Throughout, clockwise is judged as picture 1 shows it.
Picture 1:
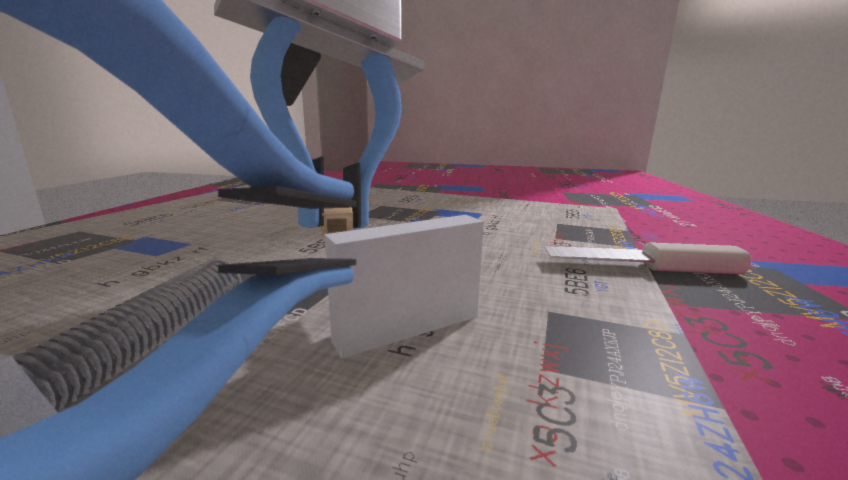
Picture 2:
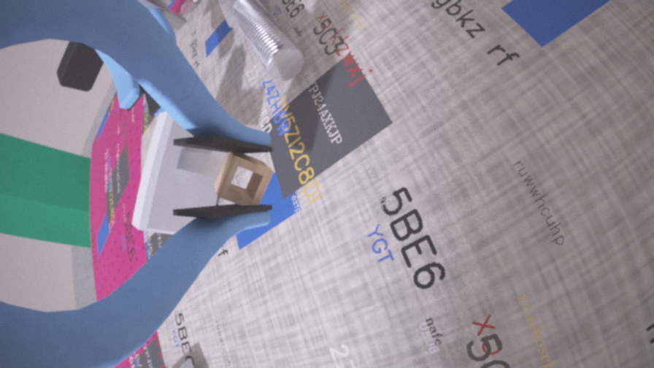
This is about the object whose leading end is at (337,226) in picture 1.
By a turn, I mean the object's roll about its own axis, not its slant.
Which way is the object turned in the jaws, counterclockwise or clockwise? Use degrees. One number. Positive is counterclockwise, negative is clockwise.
+20
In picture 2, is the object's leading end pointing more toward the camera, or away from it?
Away
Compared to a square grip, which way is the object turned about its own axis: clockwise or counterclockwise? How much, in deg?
20° counterclockwise
